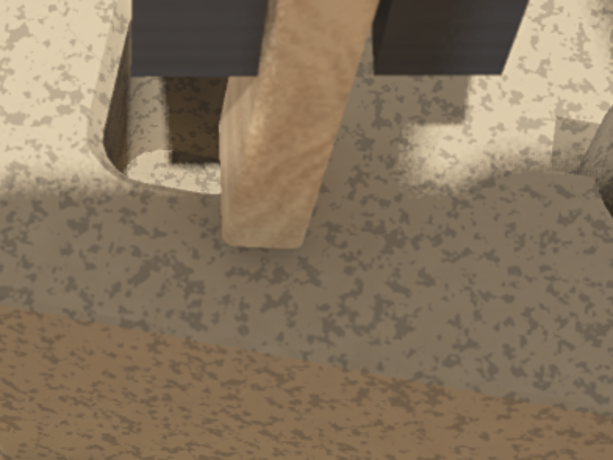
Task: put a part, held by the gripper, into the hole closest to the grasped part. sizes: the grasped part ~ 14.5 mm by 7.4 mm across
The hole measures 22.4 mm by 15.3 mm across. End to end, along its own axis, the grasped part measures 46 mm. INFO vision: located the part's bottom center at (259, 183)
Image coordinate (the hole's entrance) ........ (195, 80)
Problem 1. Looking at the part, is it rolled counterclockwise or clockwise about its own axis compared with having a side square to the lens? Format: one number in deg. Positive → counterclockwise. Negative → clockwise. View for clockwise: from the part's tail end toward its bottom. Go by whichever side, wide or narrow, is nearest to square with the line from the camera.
14
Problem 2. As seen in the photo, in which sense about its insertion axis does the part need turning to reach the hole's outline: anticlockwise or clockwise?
clockwise
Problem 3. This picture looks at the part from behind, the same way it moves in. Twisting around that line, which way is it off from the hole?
Counterclockwise.
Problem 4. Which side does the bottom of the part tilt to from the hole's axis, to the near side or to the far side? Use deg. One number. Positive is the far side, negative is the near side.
-4
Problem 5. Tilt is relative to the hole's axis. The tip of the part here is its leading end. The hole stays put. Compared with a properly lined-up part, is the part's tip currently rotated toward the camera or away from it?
The tip is rotated 4° toward the camera.
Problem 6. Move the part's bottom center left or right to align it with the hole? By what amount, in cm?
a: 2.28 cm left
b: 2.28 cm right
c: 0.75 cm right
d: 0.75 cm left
d
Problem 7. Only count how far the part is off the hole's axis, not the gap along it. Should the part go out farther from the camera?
Yes
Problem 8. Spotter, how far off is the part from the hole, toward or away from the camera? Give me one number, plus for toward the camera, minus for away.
+10.9 mm
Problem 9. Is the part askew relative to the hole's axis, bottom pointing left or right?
left
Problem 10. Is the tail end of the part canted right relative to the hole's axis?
yes
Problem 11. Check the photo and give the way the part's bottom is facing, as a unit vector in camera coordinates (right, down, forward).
[-0.06, 0.40, 0.91]
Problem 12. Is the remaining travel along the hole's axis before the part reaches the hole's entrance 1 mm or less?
yes
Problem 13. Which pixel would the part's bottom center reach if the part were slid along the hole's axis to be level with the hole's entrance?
(259, 187)
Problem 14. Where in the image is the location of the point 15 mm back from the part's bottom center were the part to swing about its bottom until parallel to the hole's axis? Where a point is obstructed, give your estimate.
(280, 80)
